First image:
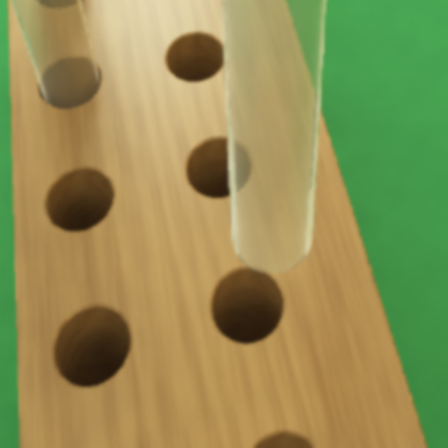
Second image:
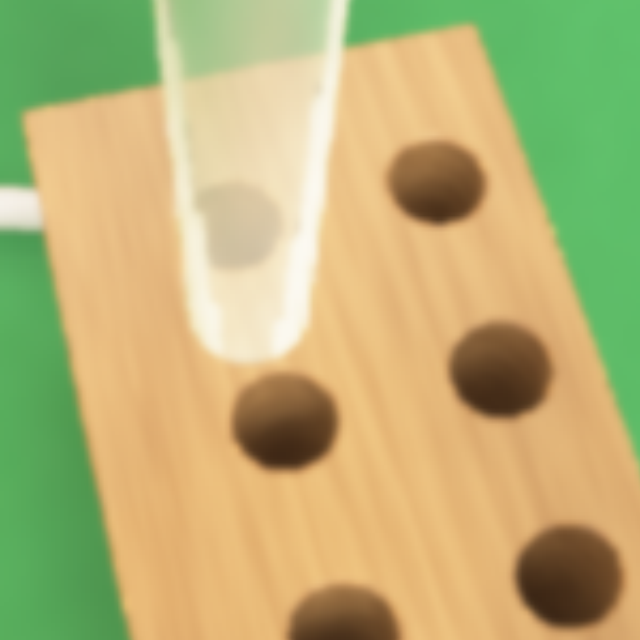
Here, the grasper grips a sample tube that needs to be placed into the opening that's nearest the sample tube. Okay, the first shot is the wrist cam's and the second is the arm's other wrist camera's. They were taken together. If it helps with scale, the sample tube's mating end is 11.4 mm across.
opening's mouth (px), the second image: x=284, y=420
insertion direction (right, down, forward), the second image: [-0.03, 0.54, 0.84]
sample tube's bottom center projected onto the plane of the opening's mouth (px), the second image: x=248, y=411
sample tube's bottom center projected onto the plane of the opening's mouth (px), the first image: x=271, y=310
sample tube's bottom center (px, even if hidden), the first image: x=272, y=238
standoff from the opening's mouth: 0.0275 m
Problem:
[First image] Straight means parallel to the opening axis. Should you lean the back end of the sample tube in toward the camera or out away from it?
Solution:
toward
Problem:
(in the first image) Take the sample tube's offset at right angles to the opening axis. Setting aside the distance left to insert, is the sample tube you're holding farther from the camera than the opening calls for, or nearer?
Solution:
Nearer
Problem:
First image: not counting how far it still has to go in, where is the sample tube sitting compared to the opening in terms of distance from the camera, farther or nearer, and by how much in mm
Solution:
nearer, 1.2 mm
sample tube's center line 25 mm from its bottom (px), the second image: x=249, y=213
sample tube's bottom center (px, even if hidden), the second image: x=248, y=308
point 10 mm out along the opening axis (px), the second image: x=286, y=386
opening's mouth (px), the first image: x=247, y=304
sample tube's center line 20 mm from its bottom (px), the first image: x=272, y=153
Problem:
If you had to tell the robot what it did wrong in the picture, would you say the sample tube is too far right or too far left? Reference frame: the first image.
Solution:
I'd say it's too far right.
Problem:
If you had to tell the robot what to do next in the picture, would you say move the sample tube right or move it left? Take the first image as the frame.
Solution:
I'd say move it left.
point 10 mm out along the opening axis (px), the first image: x=246, y=280
